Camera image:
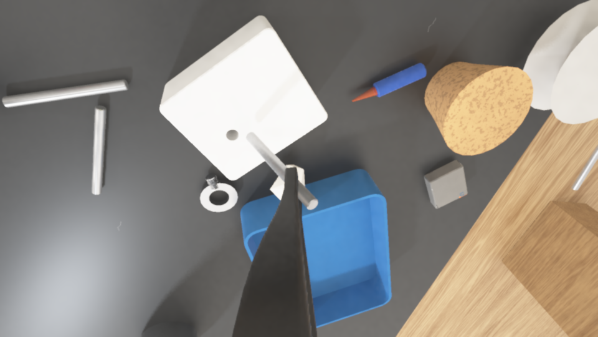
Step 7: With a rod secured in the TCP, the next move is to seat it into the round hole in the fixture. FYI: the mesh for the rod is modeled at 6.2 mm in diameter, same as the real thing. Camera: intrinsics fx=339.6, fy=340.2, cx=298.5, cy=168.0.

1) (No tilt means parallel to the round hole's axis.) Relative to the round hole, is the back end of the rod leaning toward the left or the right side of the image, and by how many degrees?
Toward the right side, 19 degrees
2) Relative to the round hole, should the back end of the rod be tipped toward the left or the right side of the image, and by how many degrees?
Toward the left side, 19 degrees
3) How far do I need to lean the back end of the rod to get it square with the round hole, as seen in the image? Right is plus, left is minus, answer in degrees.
-19°
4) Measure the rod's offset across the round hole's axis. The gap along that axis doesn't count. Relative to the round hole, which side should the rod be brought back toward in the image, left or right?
Left
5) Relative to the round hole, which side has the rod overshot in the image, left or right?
Right
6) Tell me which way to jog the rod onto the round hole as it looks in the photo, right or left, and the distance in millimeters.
Left, 10.2 millimeters
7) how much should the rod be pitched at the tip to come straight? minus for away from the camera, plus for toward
-6°
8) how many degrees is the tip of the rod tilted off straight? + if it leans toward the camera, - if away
+6°
